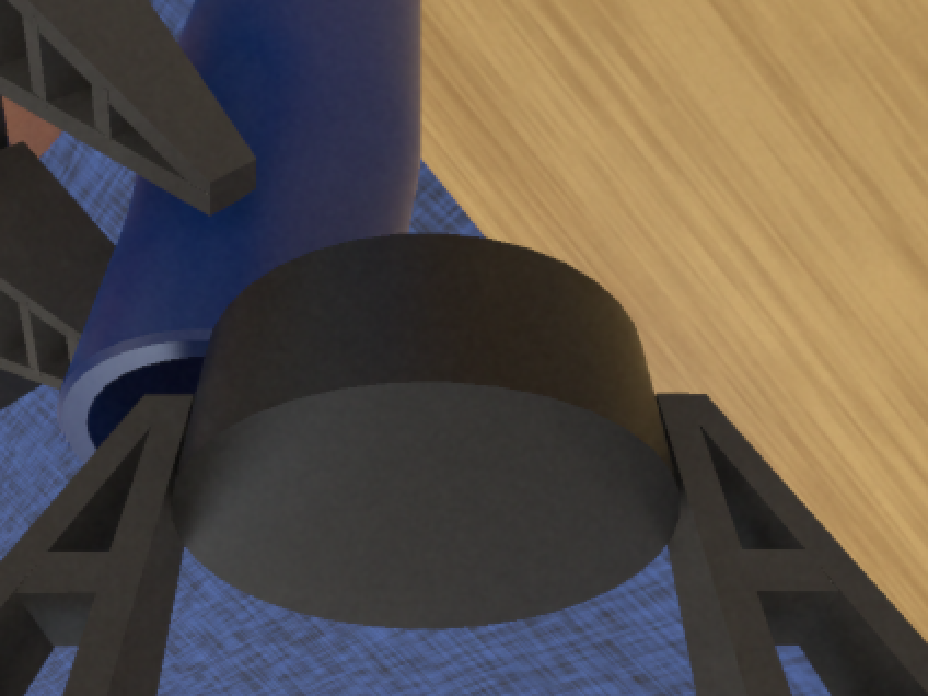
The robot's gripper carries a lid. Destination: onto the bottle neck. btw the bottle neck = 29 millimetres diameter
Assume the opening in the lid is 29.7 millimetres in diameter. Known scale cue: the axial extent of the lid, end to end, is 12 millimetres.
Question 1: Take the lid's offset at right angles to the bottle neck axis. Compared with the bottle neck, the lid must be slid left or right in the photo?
Left

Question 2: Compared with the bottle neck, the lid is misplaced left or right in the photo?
Right

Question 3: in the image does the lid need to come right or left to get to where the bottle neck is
left

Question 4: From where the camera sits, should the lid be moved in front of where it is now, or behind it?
behind

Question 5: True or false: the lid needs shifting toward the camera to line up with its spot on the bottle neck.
False
